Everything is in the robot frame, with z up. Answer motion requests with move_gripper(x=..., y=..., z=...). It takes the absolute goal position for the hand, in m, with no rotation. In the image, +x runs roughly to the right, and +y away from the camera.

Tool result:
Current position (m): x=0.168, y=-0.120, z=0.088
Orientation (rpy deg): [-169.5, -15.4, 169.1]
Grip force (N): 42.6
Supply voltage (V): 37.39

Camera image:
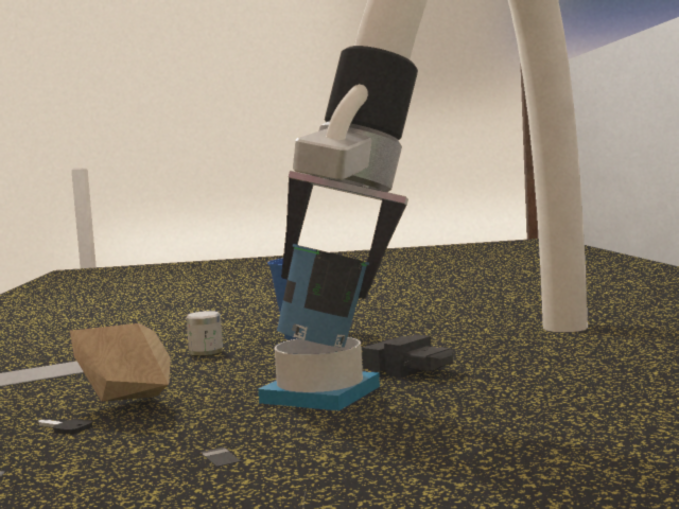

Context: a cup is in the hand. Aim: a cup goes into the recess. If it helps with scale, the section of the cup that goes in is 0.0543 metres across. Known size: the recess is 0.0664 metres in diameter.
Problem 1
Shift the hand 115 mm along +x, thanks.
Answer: move_gripper(x=0.283, y=-0.120, z=0.088)
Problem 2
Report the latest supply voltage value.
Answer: 37.39 V
